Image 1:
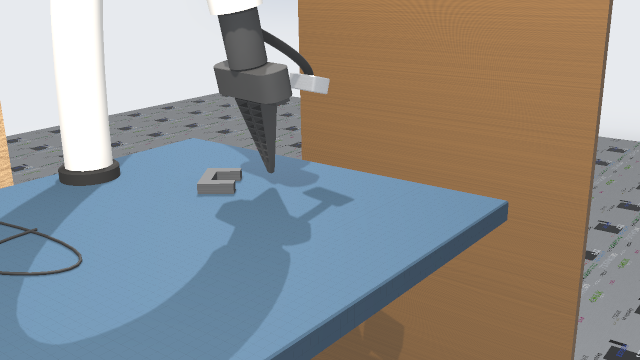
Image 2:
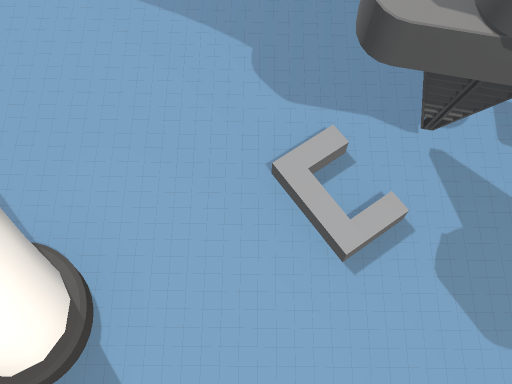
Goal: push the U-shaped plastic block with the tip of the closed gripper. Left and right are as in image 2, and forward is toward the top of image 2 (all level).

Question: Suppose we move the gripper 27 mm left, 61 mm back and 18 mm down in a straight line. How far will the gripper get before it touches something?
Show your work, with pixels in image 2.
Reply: Path of the gripper's tip: (427, 125) to (389, 218)
Height above the table: 20 mm to 2 mm
After 51 mm, a finger hits the U-shaped plastic block at (393, 193).
Answer: About 51 mm
